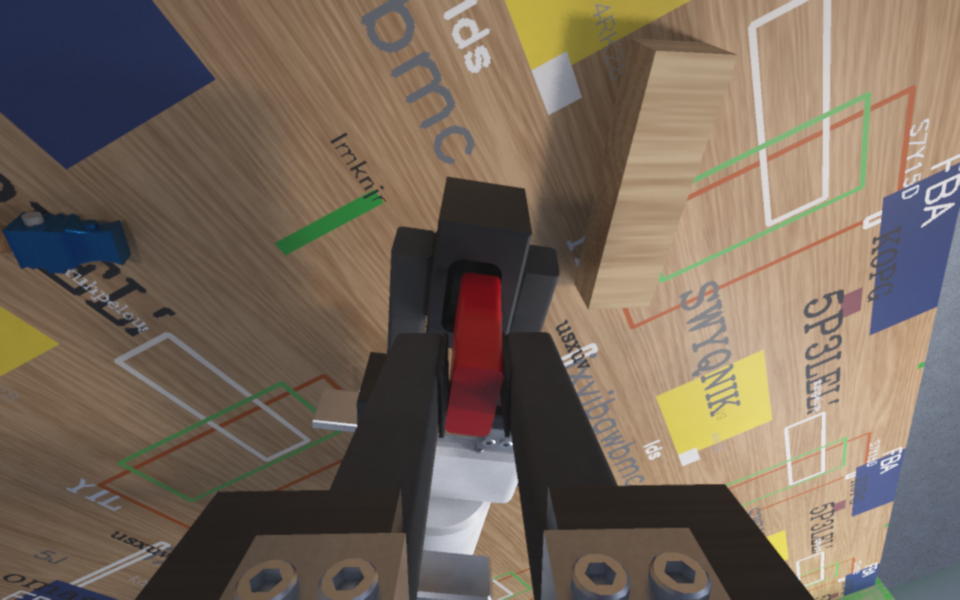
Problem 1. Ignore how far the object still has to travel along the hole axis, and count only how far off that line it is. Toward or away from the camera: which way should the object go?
Toward the camera

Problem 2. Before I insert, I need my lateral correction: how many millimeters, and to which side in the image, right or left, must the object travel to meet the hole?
2.0 mm, left

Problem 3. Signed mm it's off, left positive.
-2.0 mm

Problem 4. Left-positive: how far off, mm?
-2.0 mm

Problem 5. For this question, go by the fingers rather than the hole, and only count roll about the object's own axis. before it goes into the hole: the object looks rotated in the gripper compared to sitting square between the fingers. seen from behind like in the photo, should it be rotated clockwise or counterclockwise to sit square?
counterclockwise

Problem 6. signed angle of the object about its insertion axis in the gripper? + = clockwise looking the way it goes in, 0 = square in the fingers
+8°
